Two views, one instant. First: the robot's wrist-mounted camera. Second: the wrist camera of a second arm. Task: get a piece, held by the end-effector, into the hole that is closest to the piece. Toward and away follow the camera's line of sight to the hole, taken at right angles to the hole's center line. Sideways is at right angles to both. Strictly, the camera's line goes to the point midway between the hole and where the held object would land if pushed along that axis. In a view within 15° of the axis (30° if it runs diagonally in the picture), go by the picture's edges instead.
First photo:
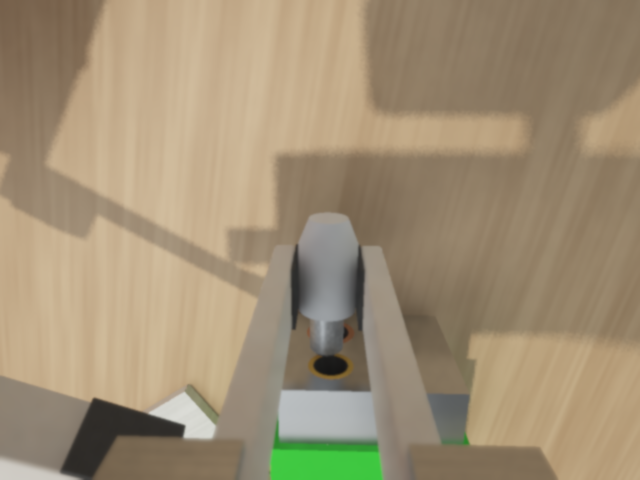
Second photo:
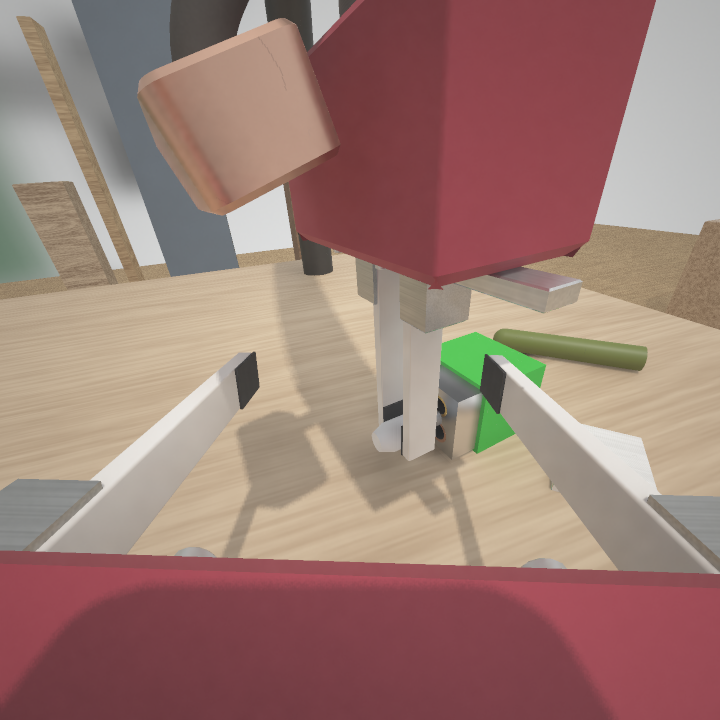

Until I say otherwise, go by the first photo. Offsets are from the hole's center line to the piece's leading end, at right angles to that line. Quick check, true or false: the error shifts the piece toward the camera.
False

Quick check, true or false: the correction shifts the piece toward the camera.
True

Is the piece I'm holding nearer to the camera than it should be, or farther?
It's farther than it should be.

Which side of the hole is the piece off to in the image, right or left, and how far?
Left, 1.3 mm

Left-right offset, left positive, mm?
1.3 mm
